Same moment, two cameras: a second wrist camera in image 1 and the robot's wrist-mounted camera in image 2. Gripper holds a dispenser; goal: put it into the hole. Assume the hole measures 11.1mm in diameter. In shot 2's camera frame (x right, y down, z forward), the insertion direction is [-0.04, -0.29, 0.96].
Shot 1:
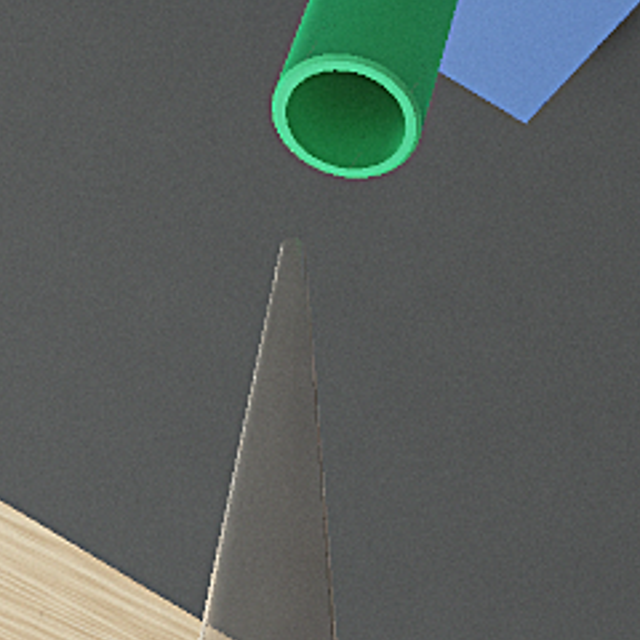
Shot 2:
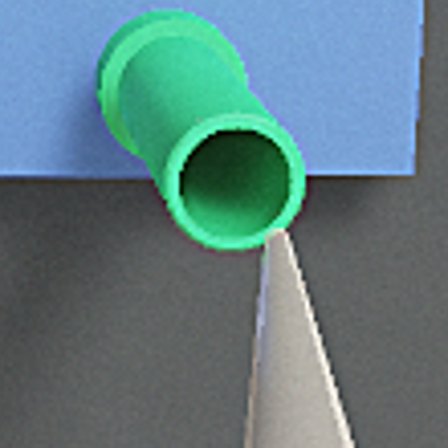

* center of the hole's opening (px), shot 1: [345, 121]
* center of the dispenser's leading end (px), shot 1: [293, 247]
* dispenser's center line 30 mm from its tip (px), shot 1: [275, 522]
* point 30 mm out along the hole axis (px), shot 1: [263, 369]
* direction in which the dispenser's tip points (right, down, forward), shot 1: [0.08, -0.73, 0.68]
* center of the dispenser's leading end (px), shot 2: [276, 237]
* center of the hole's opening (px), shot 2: [235, 183]
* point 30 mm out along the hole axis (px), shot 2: [288, 262]
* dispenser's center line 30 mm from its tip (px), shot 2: [294, 410]
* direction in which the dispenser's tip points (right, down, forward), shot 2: [0.07, -0.48, 0.88]
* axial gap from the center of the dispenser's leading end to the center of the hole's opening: 17.8 mm
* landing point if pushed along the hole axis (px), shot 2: [246, 192]
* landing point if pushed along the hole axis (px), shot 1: [339, 108]

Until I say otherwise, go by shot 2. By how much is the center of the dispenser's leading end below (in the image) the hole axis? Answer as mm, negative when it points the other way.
0.9

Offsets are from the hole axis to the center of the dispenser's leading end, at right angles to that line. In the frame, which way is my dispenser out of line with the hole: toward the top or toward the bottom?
bottom

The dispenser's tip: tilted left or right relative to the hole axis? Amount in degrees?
right, 6 degrees

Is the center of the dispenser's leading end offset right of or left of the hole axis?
right

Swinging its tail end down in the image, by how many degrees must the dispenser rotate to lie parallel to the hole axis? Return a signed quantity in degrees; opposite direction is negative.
-12

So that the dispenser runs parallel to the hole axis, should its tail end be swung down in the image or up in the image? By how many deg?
up, 12 degrees

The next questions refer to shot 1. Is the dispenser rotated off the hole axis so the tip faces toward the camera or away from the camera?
away
